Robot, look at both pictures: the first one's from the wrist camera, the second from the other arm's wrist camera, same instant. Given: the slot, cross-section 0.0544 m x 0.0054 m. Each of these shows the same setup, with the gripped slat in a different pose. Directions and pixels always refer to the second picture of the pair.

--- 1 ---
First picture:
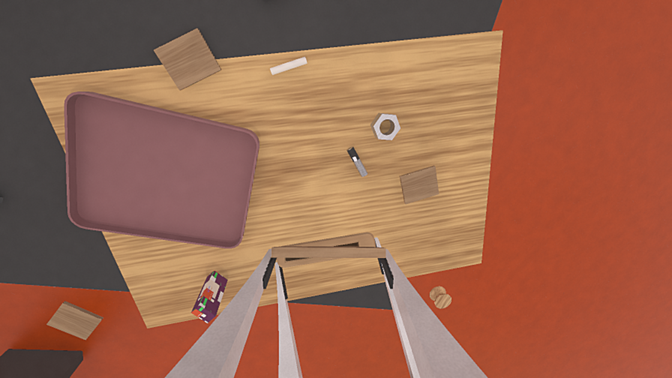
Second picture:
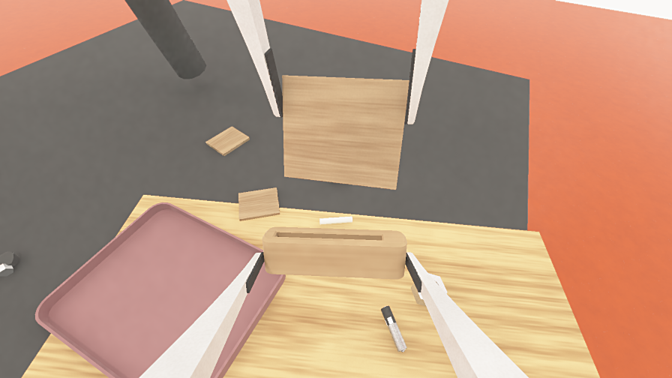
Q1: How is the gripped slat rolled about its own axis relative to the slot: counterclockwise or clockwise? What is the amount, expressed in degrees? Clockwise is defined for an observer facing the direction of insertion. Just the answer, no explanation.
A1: 9° clockwise
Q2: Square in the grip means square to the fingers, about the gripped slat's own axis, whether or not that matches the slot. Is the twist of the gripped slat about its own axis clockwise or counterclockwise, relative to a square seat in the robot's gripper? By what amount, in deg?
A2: 0°
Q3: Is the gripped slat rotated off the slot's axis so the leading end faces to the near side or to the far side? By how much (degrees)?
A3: 0°
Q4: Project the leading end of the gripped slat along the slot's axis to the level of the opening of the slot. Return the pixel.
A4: (338, 234)

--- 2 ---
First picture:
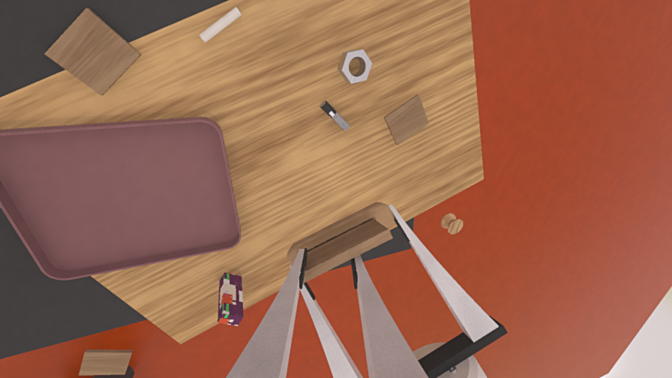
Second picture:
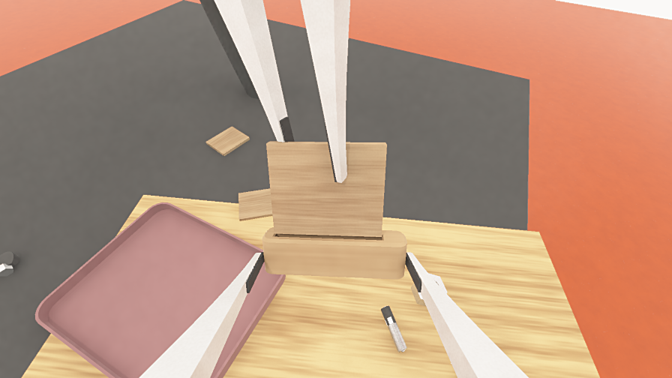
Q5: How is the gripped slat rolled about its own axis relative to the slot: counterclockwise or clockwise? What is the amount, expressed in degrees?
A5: 0°
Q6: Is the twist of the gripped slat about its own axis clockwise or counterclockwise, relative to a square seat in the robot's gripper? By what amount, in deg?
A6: 27° counterclockwise
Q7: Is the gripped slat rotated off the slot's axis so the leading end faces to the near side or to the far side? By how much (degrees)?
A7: 0°
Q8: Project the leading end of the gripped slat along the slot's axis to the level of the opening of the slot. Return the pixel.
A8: (327, 235)

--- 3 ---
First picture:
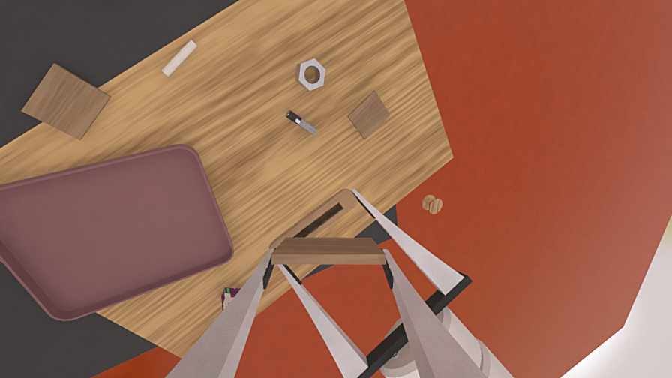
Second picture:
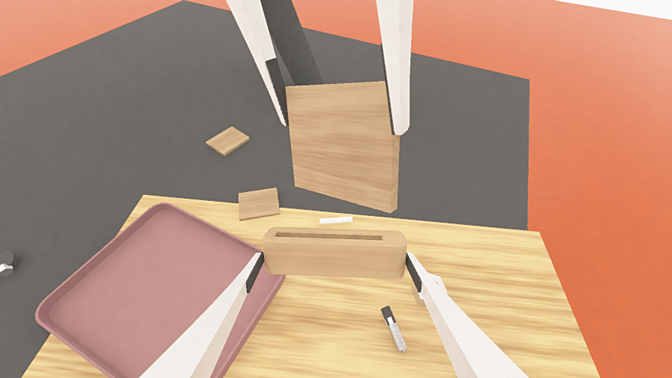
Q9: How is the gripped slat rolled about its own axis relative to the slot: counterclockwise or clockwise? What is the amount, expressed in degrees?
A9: 37° clockwise
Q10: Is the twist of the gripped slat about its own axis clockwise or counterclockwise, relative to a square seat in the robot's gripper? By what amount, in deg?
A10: 0°
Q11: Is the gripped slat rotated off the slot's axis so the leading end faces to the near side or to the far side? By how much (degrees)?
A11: 0°
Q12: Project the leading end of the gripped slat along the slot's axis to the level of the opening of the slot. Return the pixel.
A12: (339, 247)

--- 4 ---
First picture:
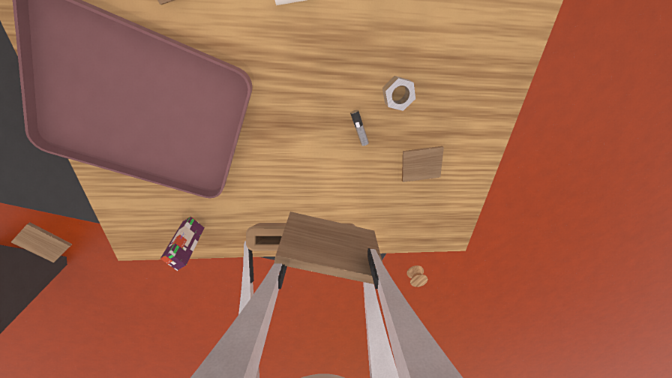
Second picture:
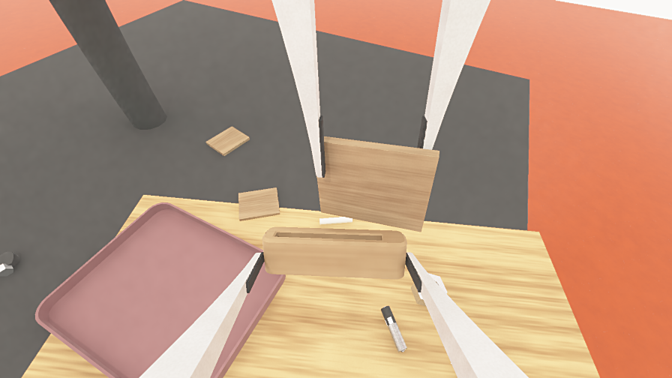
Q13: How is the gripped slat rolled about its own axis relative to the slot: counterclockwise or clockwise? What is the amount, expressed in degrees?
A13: 14° clockwise
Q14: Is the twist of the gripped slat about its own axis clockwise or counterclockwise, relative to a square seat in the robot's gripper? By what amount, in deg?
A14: 14° clockwise
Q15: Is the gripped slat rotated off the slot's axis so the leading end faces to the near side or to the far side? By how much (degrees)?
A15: 22° to the far side
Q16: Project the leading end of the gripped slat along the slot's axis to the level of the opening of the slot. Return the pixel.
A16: (369, 226)
